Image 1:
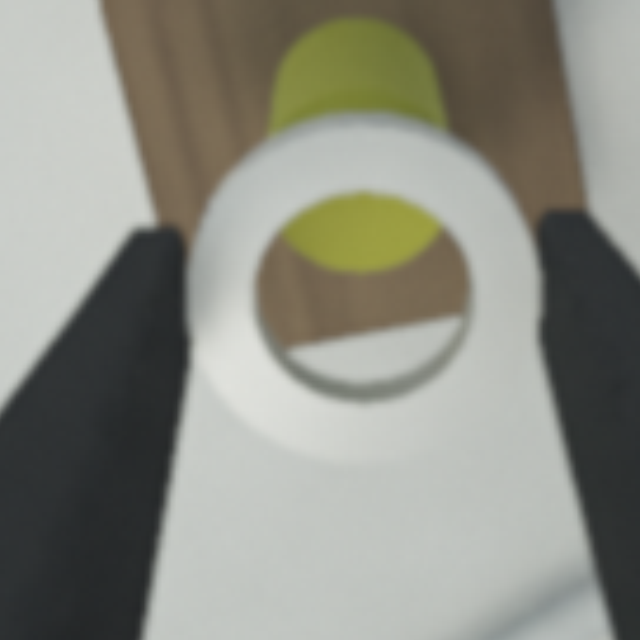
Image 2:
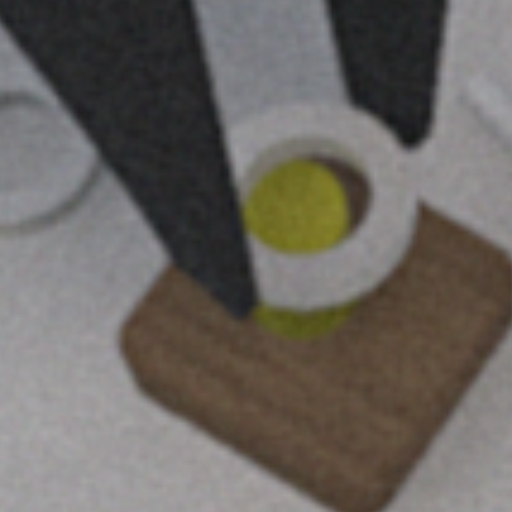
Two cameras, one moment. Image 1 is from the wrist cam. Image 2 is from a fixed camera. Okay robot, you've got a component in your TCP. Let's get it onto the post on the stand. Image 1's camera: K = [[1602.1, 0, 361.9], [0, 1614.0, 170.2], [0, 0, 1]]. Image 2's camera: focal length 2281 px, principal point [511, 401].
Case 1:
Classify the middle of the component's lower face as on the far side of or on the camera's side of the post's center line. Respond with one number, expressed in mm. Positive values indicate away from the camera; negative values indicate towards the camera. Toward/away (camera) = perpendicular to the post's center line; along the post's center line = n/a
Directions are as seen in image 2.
-4.5

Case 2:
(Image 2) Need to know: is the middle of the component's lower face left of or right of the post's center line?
right

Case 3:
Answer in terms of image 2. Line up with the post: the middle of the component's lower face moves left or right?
left

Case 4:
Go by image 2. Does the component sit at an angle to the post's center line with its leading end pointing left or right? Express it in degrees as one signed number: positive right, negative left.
2

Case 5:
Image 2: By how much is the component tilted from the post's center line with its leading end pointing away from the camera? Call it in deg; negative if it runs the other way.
-3
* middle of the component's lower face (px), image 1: [362, 279]
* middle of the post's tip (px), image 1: [359, 181]
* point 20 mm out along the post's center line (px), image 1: [363, 276]
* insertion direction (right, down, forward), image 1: [-0.01, -0.32, 0.95]
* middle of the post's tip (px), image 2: [285, 211]
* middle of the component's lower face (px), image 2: [310, 213]
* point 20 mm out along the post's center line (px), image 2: [267, 139]
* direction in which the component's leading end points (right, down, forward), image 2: [0.06, 0.39, 0.92]
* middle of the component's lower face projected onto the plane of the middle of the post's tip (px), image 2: [315, 238]
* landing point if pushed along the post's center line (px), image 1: [361, 245]
